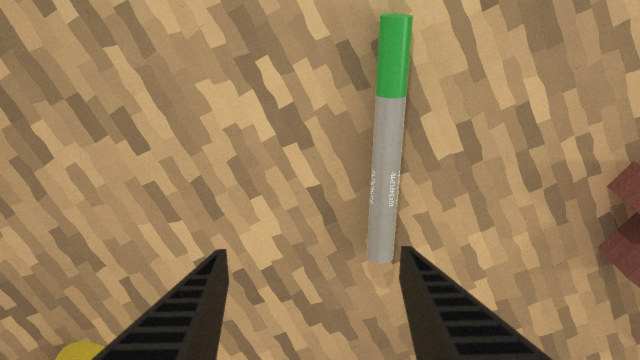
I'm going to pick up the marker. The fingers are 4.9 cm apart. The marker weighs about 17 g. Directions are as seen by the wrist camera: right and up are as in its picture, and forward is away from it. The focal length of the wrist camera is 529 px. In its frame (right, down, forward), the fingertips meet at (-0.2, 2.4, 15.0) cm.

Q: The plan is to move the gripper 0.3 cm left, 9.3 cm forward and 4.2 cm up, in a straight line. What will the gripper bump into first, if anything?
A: Nothing
